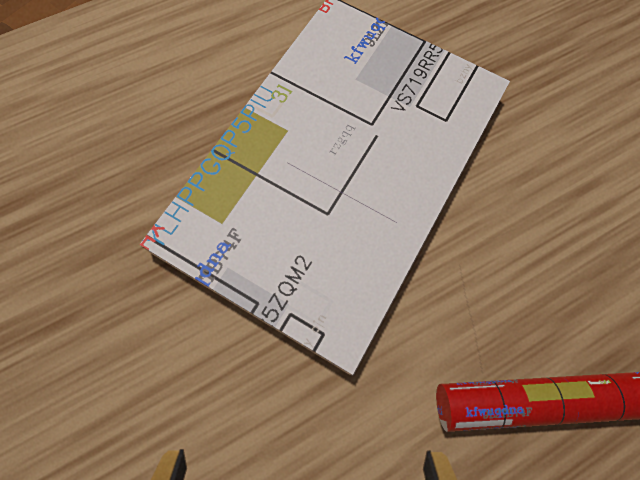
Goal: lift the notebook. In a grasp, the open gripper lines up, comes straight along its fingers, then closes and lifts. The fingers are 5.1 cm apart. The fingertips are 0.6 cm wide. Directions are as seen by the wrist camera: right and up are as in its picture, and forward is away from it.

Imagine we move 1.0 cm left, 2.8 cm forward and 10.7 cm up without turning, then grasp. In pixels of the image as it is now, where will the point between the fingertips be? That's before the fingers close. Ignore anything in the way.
(272, 27)

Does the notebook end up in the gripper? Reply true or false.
false
